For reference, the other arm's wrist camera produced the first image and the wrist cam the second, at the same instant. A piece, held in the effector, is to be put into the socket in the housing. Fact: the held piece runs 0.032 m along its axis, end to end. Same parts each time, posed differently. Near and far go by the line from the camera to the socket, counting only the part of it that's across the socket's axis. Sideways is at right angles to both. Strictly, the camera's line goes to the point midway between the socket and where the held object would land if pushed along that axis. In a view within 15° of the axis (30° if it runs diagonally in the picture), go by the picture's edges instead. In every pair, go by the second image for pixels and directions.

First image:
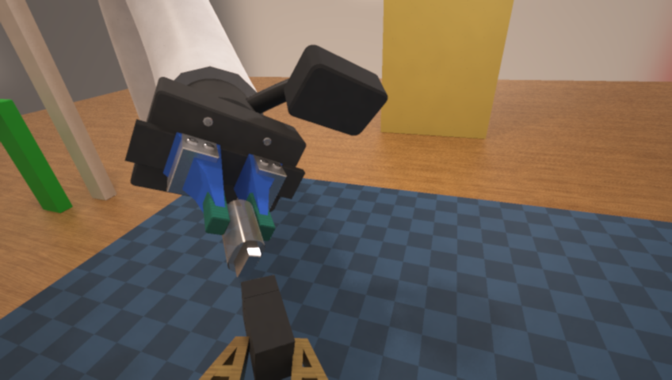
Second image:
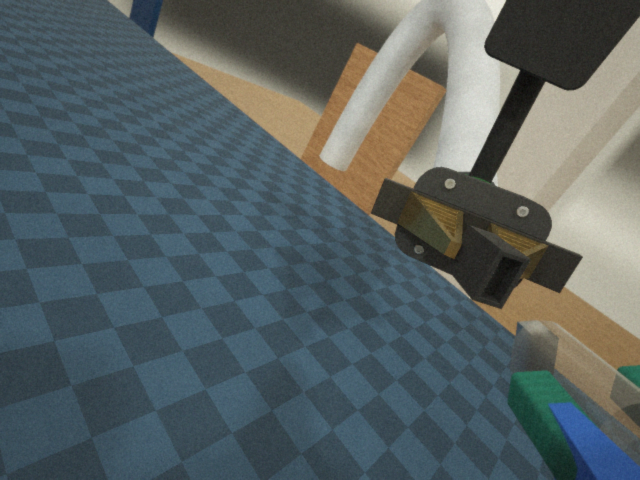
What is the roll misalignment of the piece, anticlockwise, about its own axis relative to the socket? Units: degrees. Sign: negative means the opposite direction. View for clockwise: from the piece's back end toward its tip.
23
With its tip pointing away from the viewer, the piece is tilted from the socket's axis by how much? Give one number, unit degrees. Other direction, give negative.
1
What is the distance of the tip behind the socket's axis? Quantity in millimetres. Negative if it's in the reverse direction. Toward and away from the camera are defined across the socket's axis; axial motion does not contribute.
3.0
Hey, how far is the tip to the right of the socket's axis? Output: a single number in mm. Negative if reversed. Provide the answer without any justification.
-7.2
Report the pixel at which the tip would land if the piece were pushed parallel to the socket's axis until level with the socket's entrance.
x=488, y=301
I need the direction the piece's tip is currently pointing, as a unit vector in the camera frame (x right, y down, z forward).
[-0.04, -0.30, 0.95]

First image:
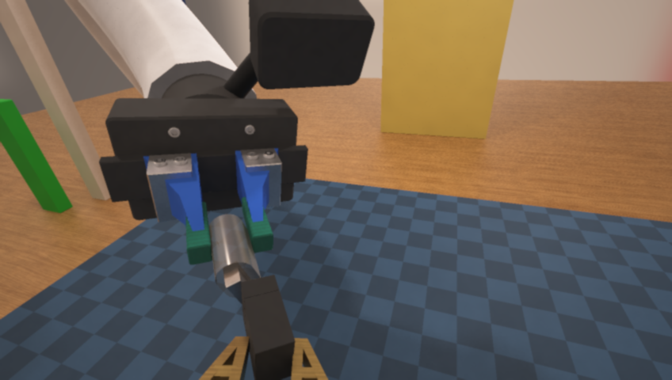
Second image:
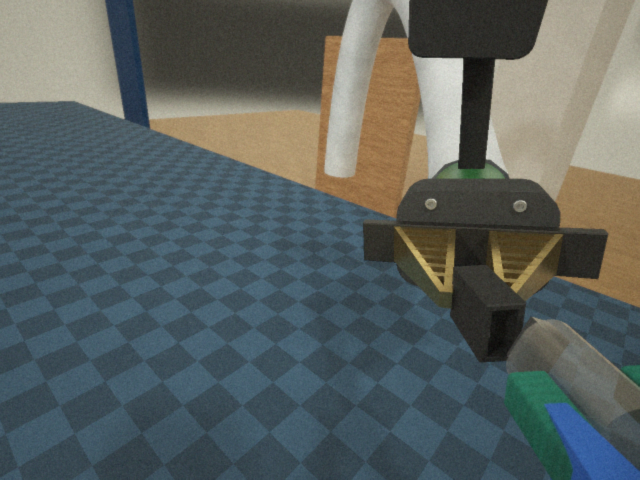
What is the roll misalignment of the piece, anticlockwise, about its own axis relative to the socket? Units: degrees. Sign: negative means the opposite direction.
-23
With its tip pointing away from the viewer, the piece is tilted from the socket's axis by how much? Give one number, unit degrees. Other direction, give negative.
0
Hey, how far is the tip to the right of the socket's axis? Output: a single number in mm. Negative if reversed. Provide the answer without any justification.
3.9
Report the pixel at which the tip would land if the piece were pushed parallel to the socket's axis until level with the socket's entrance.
x=521, y=332
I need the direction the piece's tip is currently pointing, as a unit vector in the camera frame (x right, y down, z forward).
[0.00, -0.35, 0.94]
